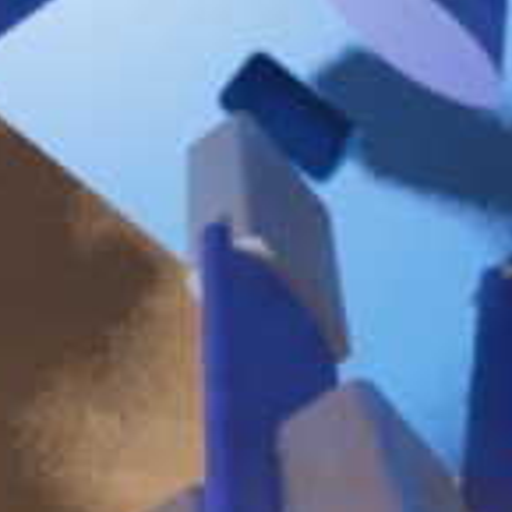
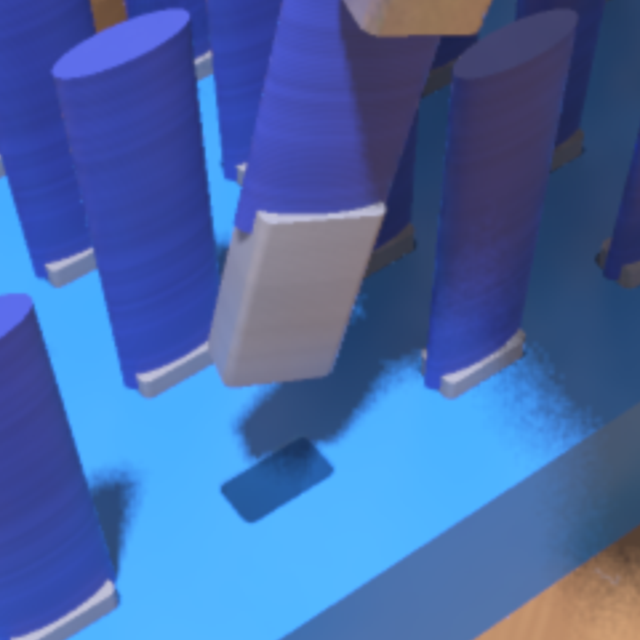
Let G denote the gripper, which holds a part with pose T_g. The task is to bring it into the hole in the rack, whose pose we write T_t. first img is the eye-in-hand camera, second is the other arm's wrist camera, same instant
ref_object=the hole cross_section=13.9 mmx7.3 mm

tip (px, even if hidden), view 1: (258, 180)
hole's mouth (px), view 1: (290, 118)
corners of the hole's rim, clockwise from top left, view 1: (258, 47), (367, 133), (322, 187), (214, 102)
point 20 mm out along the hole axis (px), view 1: (263, 167)
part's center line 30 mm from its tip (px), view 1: (273, 357)
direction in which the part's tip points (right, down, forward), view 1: [0.00, -0.37, 0.93]
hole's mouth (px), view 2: (277, 477)
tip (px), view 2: (269, 361)
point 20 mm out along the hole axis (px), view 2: (270, 384)
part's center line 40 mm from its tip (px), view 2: (354, 57)
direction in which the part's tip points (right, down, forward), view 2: [-0.23, 0.60, 0.77]
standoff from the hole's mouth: 24.4 mm
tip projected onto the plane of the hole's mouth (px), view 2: (277, 477)
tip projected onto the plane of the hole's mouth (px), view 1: (291, 118)
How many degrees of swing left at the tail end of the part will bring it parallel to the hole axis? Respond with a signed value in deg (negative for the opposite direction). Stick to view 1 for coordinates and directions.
10
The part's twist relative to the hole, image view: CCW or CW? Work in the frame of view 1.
CW
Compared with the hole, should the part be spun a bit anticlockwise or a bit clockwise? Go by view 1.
anticlockwise
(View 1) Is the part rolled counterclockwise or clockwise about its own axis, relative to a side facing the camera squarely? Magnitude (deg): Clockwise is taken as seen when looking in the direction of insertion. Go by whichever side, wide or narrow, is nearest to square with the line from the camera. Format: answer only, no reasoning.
counterclockwise, 33°
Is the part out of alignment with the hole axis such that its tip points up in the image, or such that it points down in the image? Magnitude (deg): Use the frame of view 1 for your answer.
up, 11°
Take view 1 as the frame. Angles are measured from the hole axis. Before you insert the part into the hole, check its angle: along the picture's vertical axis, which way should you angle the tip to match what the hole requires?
Down
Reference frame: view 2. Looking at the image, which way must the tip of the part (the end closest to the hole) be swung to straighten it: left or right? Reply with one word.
right
